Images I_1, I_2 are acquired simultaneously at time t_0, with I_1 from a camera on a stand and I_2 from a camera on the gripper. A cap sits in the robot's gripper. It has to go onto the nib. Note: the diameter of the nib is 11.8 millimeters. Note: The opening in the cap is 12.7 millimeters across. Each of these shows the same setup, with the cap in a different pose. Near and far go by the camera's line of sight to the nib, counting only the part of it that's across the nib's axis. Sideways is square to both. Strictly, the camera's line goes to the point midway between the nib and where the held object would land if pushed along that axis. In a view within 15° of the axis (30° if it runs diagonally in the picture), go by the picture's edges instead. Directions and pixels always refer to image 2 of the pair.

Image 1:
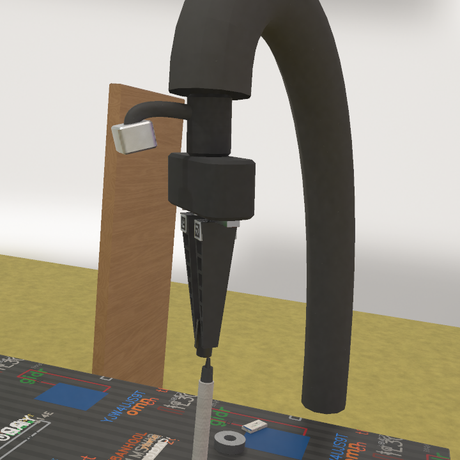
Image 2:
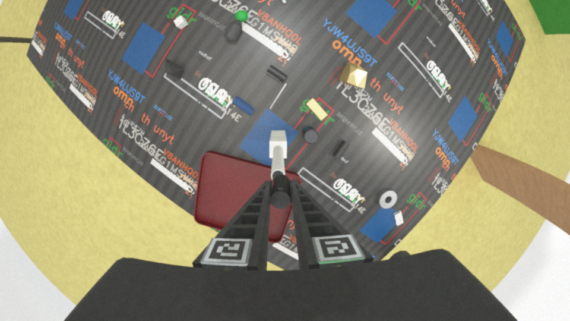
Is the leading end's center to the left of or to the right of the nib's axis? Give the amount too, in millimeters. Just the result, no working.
right, 3.2 mm

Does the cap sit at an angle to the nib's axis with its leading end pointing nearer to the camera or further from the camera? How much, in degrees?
0°
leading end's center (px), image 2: (281, 181)
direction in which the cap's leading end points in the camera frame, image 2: [0.01, -0.30, 0.95]
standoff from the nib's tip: 2.3 mm

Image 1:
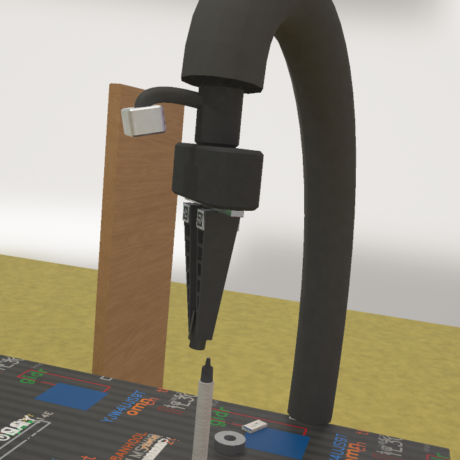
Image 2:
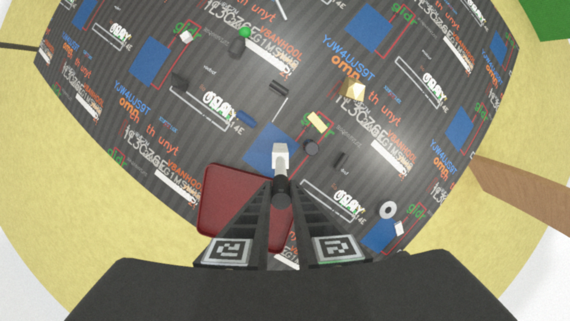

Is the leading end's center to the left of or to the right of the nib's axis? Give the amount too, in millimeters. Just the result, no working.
left, 0.4 mm

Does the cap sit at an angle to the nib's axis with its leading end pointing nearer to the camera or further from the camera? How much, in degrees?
nearer, 6°
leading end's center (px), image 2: (280, 181)
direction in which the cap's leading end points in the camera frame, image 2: [-0.03, -0.33, 0.94]
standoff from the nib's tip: 11.1 mm

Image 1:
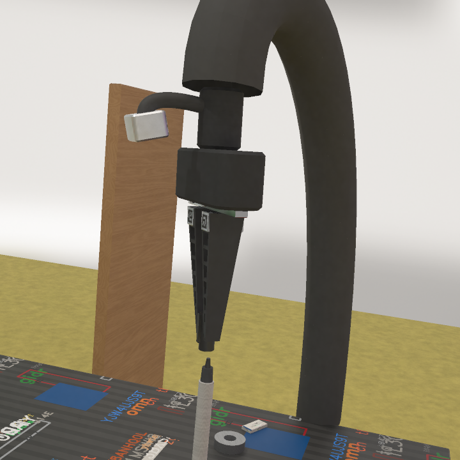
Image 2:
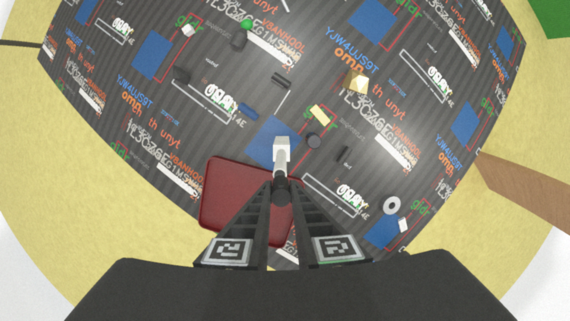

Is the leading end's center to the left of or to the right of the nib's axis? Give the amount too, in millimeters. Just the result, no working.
right, 1.4 mm

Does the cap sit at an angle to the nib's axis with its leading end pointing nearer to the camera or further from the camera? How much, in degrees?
further, 1°
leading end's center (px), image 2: (280, 182)
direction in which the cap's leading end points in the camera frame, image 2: [-0.03, -0.22, 0.97]
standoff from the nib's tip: 8.3 mm

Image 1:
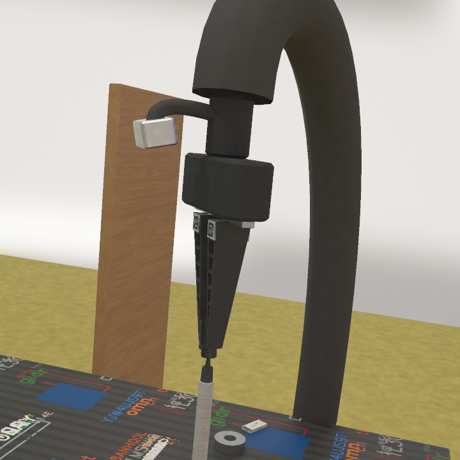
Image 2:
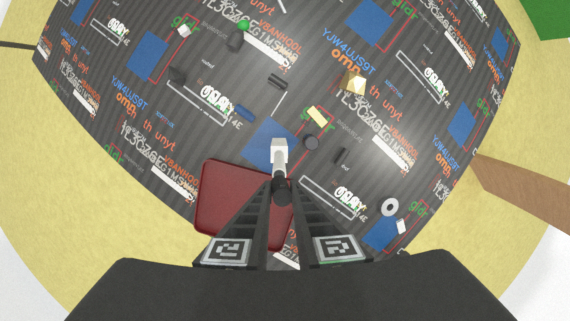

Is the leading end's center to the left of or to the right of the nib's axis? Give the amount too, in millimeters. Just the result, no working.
left, 0.2 mm

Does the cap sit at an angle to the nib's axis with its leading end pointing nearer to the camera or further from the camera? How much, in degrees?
0°
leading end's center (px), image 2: (279, 182)
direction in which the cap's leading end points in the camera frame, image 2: [-0.10, -0.21, 0.97]
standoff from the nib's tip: 1.8 mm

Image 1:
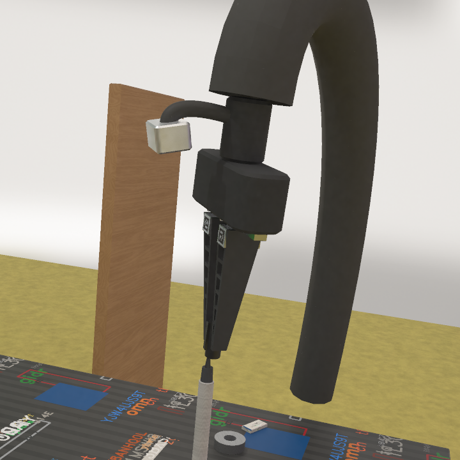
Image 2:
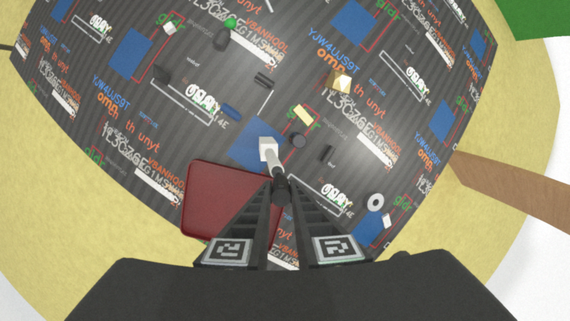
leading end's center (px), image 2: (280, 182)
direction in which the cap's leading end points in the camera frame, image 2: [-0.03, -0.22, 0.97]
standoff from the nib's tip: 1.8 mm
